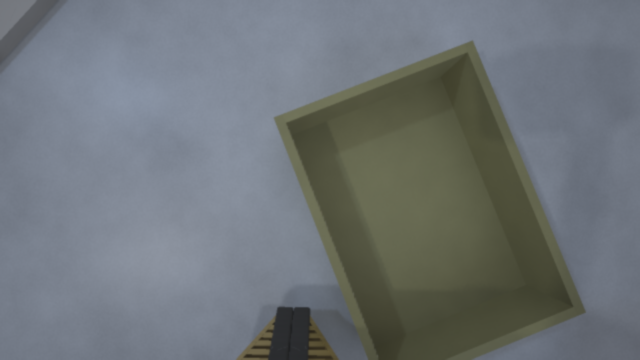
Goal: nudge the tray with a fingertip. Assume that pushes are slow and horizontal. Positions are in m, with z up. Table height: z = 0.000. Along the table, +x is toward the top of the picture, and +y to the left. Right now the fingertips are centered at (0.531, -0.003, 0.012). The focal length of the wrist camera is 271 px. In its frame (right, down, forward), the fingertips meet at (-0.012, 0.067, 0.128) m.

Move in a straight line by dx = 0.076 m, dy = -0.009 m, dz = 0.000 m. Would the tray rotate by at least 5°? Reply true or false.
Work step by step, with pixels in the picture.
The push goes from (294, 321) to (313, 161).
In the picture, it goes mostly up.
The center of mass is at (412, 210).
The push's line passes left of the center of mass.
Pushing up, left of the center of mass, turns it clockwise.
Answer: true

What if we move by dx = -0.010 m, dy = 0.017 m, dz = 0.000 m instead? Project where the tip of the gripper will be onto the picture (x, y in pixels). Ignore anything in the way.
(257, 343)
